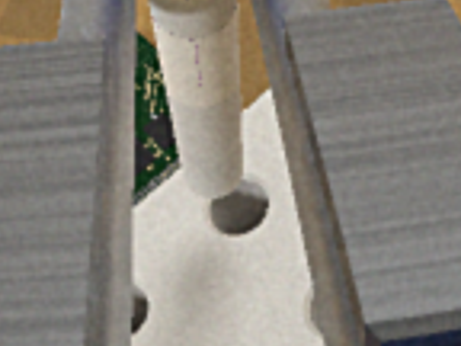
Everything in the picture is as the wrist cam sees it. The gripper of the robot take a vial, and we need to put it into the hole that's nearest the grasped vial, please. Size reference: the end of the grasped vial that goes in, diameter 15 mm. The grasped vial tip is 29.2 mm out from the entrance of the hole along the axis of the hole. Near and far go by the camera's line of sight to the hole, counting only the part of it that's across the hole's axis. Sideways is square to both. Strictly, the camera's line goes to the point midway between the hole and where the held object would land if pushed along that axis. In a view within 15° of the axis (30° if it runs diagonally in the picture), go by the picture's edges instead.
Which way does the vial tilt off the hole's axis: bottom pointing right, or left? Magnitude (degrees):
left, 9°
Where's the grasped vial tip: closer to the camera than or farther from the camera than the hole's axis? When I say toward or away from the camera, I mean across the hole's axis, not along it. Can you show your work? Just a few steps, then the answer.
Bottom at (212, 171), hole at (237, 204)
Gap along the axis ≈ 29.2 mm
Pushed straight in, it lands at (246, 221)
Its miss has a component of 18.8 px closer to the camera
Scale that way ≈ 3.09 px/mm
Offset = 18.8 / 3.09 = 6.1 mm
=> closer
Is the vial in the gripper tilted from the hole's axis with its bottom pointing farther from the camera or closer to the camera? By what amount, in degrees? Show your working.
Bottom at (212, 171)
50 mm back along its center line: (203, 86)
If it were straight, that would be at (138, 57)
The difference has a component of 51.5 px closer to the camera
At about 3.68 px/mm, that's 51.5 / 3.68 = 14.0 mm
Its back end leans asin(14.0 / 50) = 16° that way, so its bottom points farther from the camera
=> farther, 16°
